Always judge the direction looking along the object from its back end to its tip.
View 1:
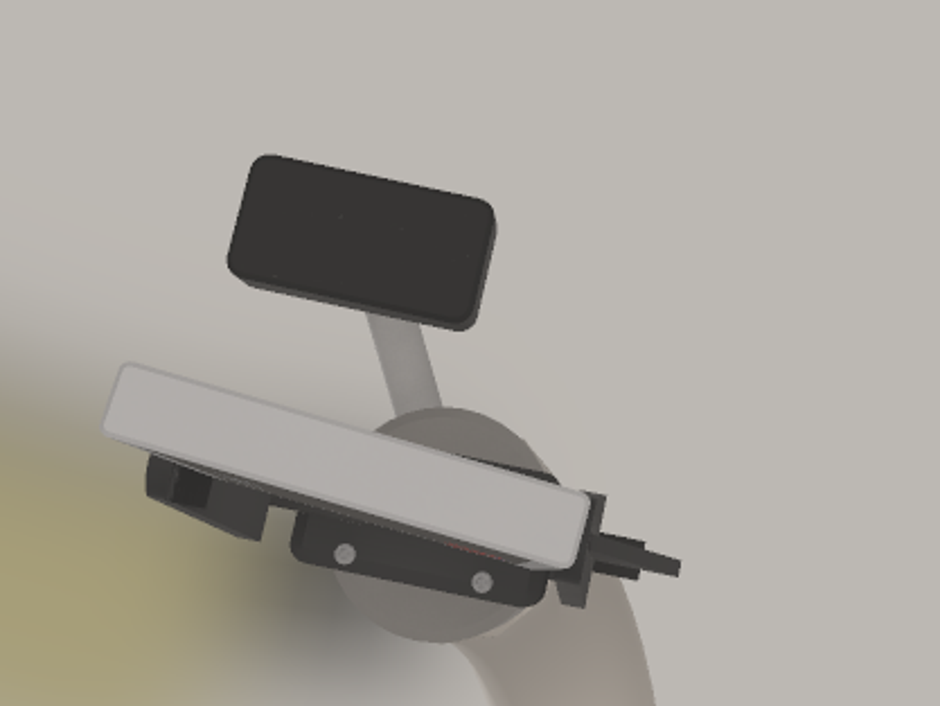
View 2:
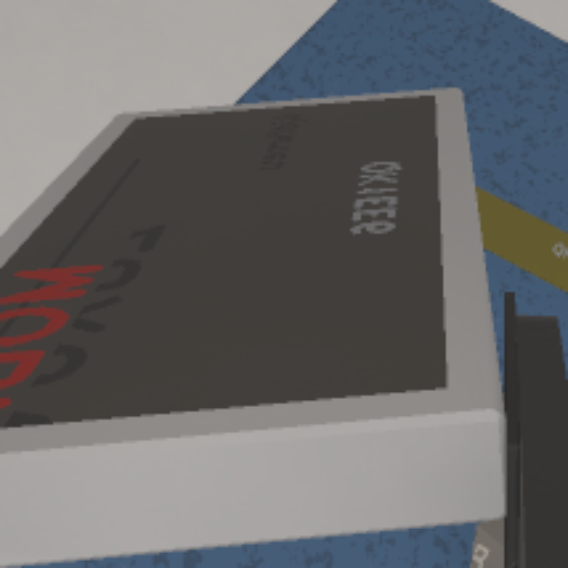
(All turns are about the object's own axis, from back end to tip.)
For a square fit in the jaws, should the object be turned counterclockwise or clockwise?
clockwise
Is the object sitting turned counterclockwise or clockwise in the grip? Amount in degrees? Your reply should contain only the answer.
counterclockwise, 4°
